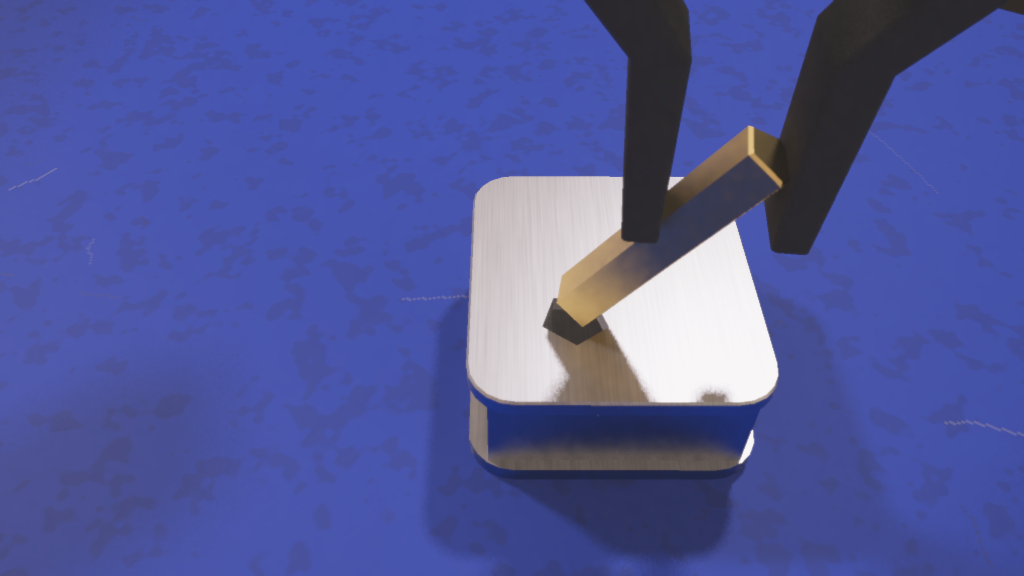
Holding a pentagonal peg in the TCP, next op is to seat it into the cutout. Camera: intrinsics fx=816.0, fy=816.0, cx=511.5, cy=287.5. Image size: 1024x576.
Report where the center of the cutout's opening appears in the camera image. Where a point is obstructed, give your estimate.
(575,318)

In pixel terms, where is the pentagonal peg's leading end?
(577,301)

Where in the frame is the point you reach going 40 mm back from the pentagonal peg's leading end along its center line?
(752,170)

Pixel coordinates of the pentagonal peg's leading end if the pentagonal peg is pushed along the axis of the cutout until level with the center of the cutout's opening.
(576,312)

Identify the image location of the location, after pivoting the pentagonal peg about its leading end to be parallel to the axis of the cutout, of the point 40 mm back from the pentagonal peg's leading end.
(597,100)

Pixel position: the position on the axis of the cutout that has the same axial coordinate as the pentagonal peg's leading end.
(576,307)

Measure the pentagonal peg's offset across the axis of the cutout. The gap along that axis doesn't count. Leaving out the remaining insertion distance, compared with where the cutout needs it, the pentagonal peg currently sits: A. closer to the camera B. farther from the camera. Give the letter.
B

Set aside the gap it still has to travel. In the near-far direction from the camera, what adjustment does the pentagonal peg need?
Move it nearer the camera.

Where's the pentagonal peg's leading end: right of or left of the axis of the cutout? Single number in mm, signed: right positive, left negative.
0

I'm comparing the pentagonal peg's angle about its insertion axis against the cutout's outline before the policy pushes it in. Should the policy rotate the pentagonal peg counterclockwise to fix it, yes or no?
No.

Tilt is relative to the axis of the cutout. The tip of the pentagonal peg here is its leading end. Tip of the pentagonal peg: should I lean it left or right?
Right.

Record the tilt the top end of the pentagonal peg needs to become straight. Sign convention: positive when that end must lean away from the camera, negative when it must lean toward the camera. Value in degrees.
6°

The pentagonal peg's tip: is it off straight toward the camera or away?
Away, by 6°.
